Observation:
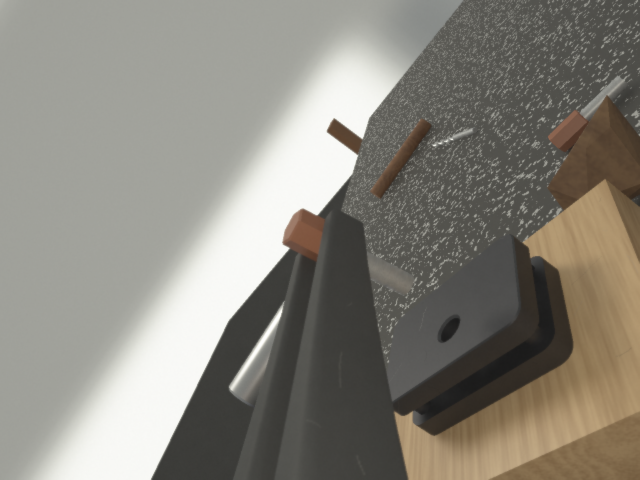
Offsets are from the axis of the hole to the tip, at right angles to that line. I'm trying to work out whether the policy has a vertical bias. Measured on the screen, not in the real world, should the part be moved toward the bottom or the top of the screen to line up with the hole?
Bottom
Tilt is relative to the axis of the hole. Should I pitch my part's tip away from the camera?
No.
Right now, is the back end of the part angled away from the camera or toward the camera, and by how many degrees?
Toward the camera, 6 degrees
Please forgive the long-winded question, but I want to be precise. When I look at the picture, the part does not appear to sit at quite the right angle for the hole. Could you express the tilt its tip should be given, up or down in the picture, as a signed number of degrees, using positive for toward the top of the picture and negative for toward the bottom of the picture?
-7°
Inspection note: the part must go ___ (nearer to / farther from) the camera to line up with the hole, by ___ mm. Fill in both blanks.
Farther from, 2.2 mm
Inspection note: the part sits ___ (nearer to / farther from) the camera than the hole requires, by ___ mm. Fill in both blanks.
Nearer to, 2.2 mm
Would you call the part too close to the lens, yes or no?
Yes
